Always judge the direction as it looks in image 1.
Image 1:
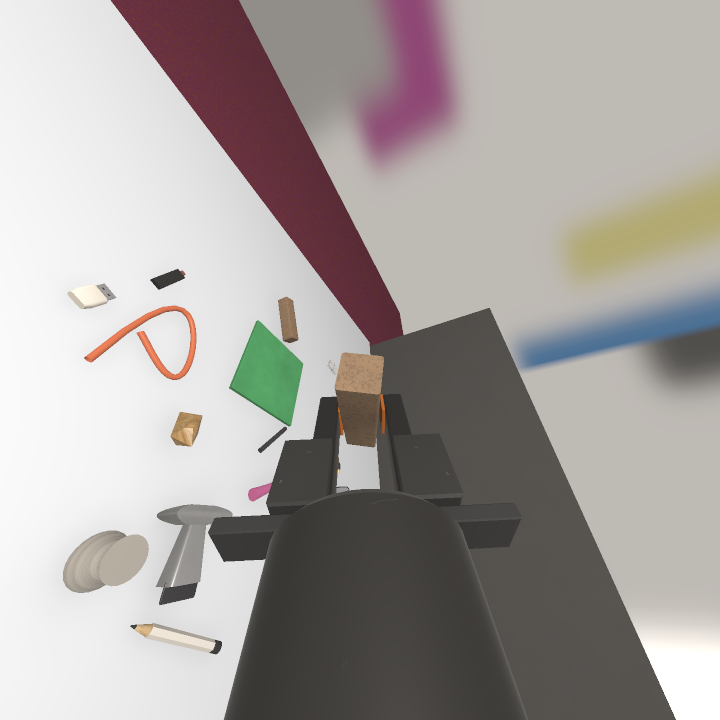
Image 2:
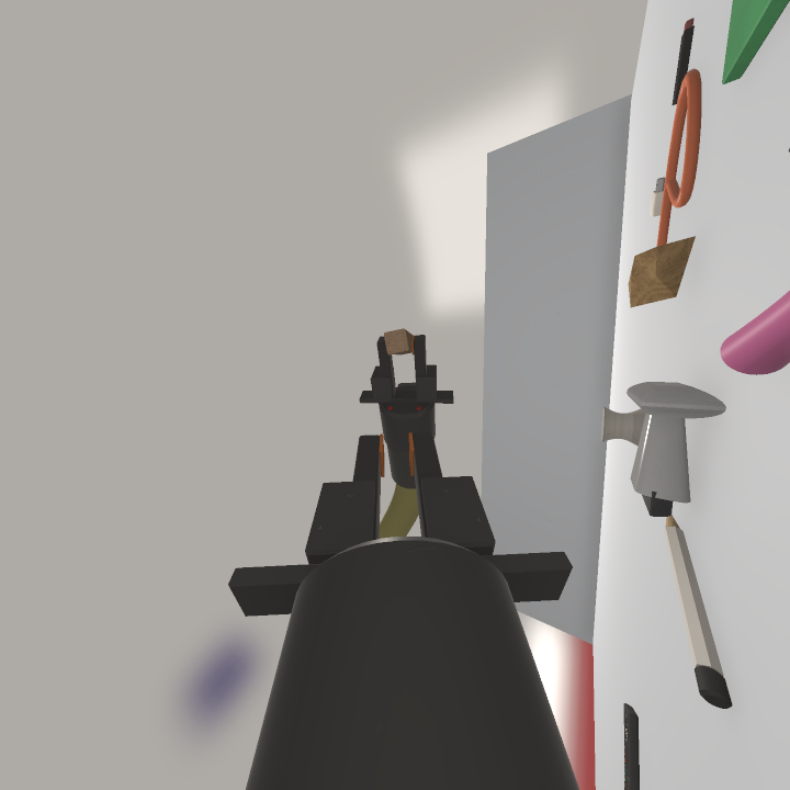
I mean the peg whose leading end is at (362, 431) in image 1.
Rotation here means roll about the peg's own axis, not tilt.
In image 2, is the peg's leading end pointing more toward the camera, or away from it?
Toward

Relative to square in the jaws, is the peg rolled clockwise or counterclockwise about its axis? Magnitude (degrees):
Clockwise, 10°
